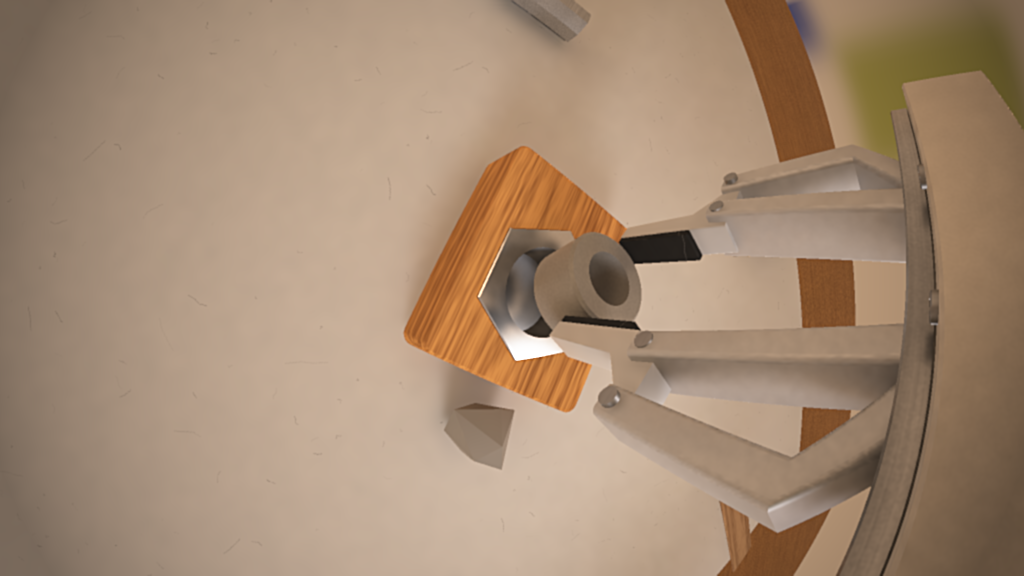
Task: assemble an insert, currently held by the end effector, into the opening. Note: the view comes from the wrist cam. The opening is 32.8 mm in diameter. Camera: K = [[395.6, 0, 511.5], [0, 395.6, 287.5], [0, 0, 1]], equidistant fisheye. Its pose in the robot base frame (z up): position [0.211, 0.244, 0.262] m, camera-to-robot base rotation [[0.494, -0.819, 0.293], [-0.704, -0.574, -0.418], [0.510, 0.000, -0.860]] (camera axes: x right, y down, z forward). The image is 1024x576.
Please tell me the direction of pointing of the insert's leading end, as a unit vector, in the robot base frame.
[-0.28, -0.13, -0.95]
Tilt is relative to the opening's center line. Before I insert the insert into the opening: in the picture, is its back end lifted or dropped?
Lifted
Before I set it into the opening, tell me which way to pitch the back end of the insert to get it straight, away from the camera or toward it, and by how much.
Toward the camera by 2.5°
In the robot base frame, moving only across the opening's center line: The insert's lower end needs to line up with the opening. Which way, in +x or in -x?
-x
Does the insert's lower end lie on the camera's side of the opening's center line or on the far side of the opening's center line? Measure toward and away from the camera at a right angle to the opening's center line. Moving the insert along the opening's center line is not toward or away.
far side
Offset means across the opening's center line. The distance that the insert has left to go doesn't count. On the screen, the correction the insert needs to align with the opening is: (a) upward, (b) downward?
(a) upward
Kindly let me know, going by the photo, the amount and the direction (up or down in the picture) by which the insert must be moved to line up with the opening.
Up, 0.8 mm
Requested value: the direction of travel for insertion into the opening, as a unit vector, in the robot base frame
[0.00, 0.00, -1.00]
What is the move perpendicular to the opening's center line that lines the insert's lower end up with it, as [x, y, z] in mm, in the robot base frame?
[-1.7, 4.2, 0.0]
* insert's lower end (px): [571, 295]
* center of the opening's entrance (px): [545, 292]
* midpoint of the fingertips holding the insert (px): [601, 287]
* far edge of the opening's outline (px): [579, 293]
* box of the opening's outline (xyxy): [505, 247, 579, 338]
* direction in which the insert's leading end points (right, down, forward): [-0.53, 0.30, 0.79]
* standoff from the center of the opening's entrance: 9.8 mm
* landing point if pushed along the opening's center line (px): [555, 295]
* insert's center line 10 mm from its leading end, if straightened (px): [591, 296]
